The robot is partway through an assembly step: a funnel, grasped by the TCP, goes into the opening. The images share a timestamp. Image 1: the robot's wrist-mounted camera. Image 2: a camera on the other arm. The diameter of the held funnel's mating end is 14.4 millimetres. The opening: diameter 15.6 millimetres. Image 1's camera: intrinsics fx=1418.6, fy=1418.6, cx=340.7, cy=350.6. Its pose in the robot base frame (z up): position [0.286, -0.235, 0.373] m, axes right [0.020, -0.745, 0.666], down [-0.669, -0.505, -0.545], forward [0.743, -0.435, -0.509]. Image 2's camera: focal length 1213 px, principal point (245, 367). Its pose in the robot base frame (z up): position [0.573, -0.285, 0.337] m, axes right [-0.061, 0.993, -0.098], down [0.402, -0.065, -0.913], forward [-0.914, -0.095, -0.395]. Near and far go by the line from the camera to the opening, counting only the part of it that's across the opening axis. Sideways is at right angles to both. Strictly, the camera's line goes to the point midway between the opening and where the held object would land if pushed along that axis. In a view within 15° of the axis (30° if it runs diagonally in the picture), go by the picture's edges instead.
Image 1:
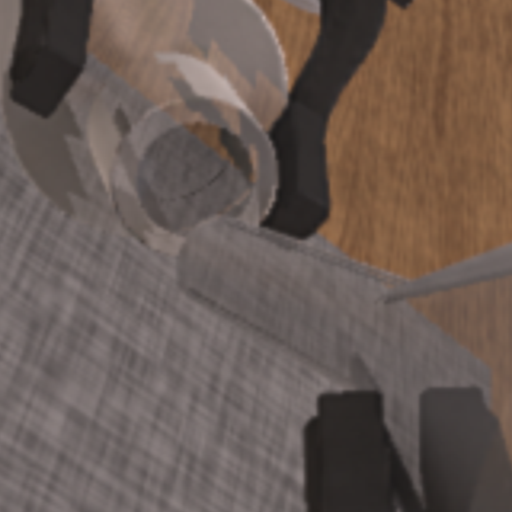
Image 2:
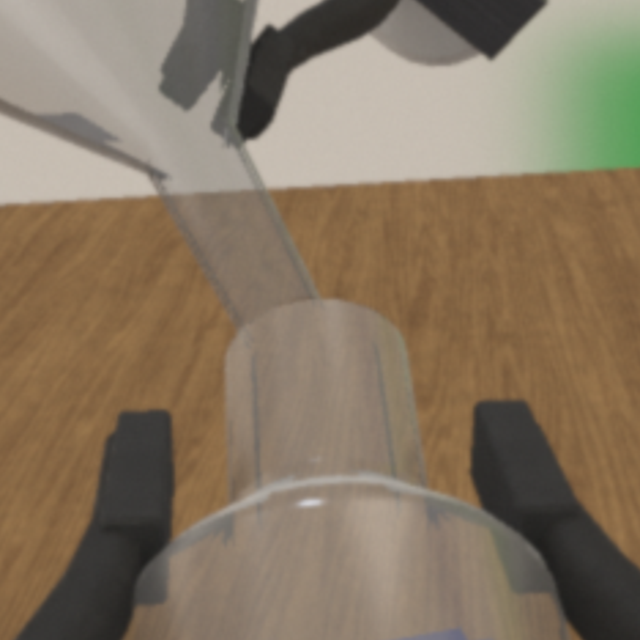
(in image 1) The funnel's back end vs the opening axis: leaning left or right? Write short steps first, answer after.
Tip at (213, 259)
30 mm back along its center line: (382, 337)
If it were straight, that would be at (269, 362)
The difference has a component of 113.0 px right
At about 9.22 px/mm, that's 113.0 / 9.22 = 12.3 mm
Its back end leans asin(12.3 / 30) = 24° that way, so its tip points left
Answer: right

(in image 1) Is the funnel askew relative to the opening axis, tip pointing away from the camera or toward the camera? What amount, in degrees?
toward, 13 degrees

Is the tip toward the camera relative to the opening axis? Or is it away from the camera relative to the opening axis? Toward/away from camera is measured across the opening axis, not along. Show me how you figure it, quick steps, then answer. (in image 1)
Image 1: tip at (213, 259), opening at (195, 180)
Image 2: tip at (284, 324), opening at (315, 363)
Let g be the gap along the axis, d the offset away from image 1's camera, and s the offset to the right in image 1
s ≈ -3.0 mm
In image 1 it looks 9.4 mm out along the axis: 0.36 g + 0.93 d + 0.02 s = 9.4
In image 2 it looks 5.4 mm out along the axis: 0.73 g - 0.29 d + 0.62 s = 5.4
Solving: g = 12.1 mm, d = 5.5 mm
Answer: away
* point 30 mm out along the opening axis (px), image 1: (246, 265)
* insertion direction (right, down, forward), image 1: [-0.28, -0.42, 0.86]
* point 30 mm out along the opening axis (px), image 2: (301, 205)
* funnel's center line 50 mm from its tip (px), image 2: (142, 59)
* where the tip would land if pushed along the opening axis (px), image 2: (289, 393)
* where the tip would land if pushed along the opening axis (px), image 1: (194, 225)

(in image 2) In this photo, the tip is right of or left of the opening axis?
left

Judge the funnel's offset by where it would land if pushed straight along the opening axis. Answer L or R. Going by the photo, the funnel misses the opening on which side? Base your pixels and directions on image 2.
L
